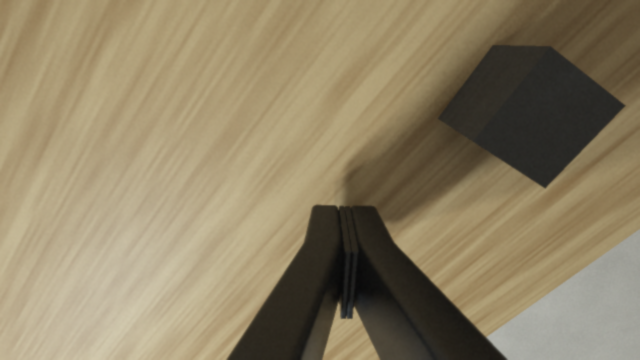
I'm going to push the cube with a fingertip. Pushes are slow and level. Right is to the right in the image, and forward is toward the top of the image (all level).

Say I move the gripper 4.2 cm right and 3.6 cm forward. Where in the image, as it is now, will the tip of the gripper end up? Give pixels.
(482, 133)

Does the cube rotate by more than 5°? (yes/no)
no

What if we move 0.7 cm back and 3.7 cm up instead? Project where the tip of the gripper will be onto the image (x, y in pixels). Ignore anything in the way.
(352, 342)
